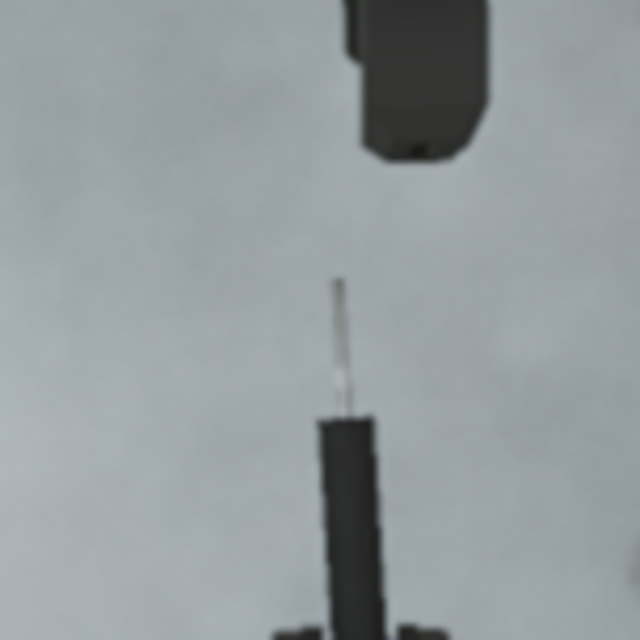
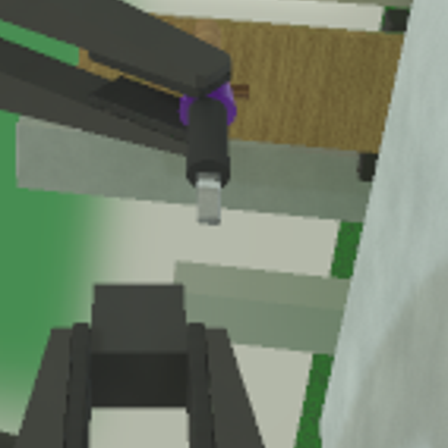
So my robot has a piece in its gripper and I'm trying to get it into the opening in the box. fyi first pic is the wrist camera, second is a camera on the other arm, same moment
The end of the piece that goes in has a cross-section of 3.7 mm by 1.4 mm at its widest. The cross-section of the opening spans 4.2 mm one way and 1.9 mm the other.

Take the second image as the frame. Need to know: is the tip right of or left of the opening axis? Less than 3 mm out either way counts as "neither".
right

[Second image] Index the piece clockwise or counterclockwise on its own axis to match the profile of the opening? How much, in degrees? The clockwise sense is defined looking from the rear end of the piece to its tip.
Unclear from this view: somewhere between 10.0° clockwise and 20.0° counterclockwise. I'd look again from closer, or from another side.

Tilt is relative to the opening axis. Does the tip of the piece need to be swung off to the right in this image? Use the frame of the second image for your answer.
Yes.

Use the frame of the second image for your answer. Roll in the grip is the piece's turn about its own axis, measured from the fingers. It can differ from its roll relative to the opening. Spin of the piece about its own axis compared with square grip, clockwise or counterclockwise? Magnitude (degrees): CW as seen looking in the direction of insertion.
Can't tell exactly from this view: somewhere between 21.0° clockwise and 8.0° counterclockwise. A closer look or another angle would help.

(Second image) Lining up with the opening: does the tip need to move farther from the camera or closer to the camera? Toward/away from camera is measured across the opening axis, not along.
farther

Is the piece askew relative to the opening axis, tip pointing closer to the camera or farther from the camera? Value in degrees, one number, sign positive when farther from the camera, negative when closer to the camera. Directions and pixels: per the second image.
-2.9

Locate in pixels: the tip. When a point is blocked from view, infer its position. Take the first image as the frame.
(337,279)

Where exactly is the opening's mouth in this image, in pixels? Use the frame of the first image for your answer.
(419,151)

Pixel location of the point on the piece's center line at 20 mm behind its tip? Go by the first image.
(349,481)

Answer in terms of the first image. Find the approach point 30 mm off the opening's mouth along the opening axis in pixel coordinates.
(424,482)

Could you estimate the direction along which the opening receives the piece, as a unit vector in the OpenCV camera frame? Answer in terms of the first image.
[-0.02, -1.00, 0.00]

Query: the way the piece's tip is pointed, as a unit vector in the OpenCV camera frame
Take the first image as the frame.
[-0.06, -1.00, -0.06]

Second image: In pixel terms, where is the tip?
(208,221)

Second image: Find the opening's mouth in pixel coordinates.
(137,299)

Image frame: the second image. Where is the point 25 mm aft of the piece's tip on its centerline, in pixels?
(207,142)

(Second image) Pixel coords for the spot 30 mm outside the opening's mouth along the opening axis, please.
(136,186)

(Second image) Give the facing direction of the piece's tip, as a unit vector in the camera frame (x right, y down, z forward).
[-0.09, 0.55, -0.83]

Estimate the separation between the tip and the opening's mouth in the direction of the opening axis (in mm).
10

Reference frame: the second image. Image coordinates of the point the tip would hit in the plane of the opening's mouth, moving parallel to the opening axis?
(213,260)

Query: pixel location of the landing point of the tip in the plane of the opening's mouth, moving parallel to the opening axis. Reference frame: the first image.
(336,182)

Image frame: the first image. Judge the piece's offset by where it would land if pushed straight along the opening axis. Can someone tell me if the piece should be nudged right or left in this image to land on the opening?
It should be nudged right.

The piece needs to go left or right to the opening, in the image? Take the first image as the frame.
Right
